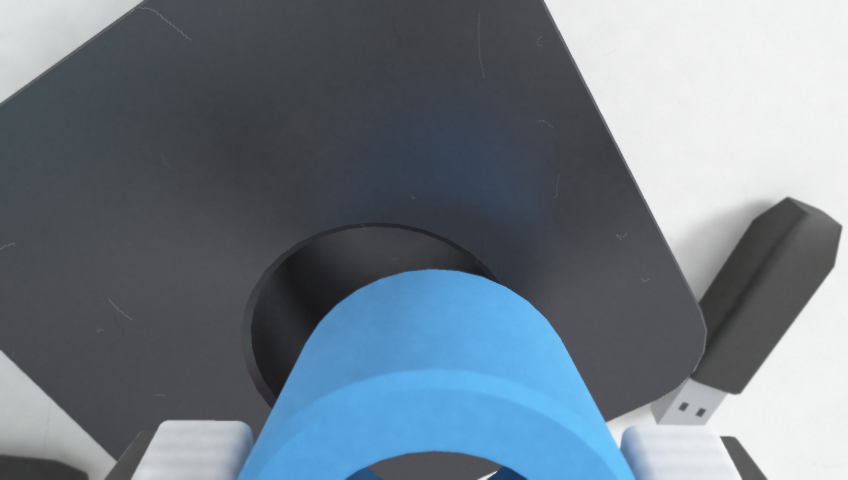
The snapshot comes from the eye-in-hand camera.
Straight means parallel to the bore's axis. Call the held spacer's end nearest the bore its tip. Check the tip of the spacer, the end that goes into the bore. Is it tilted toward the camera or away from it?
Away from it
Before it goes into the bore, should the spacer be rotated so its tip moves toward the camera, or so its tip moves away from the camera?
It should be rotated so its tip moves toward the camera.
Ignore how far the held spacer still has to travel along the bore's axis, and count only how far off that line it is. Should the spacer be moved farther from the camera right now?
Yes
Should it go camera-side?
No.
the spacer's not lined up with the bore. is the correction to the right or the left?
to the left
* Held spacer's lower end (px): (434, 408)
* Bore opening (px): (380, 349)
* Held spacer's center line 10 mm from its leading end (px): (434, 456)
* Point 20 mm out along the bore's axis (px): (367, 464)
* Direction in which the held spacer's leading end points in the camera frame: [0.01, -0.20, 0.98]
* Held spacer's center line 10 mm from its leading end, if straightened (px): (435, 477)
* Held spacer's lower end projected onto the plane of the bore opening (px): (433, 339)
